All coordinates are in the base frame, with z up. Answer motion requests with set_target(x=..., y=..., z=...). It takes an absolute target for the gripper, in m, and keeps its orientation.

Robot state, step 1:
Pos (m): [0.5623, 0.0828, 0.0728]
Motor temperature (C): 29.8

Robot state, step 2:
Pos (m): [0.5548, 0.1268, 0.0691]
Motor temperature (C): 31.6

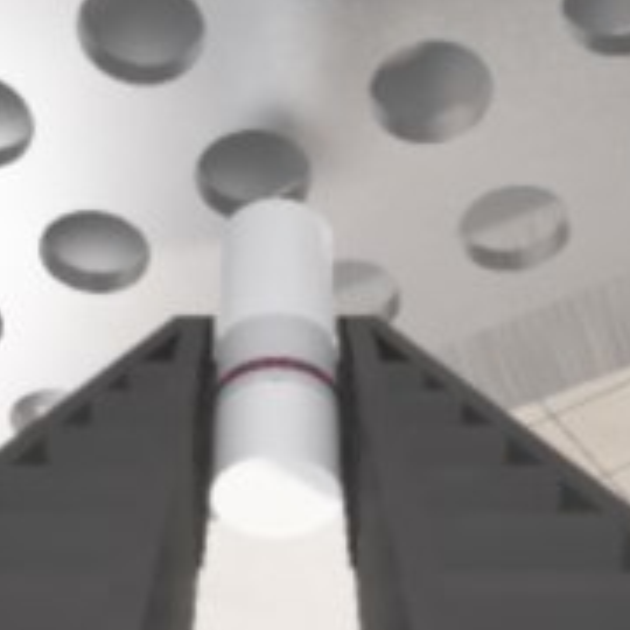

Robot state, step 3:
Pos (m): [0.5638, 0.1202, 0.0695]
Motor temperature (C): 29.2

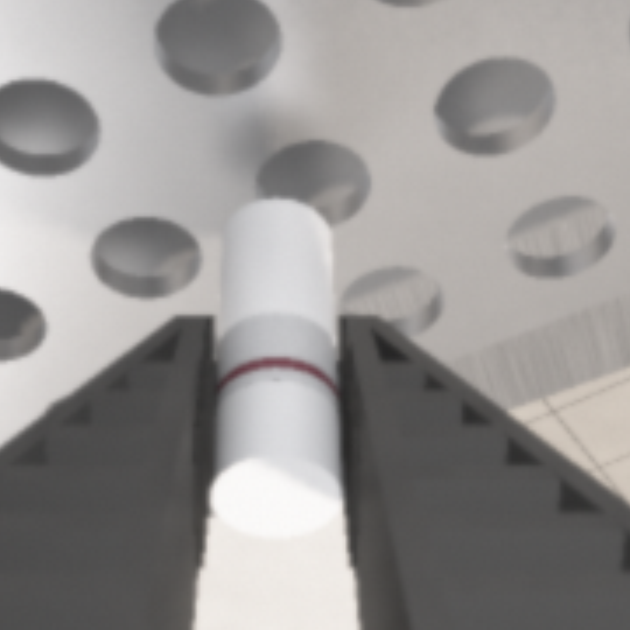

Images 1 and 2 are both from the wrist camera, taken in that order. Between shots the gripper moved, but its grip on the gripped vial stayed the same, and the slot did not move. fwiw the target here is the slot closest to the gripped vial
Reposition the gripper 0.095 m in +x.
set_target(x=0.6588, y=0.1202, z=0.0695)
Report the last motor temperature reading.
29.2 C
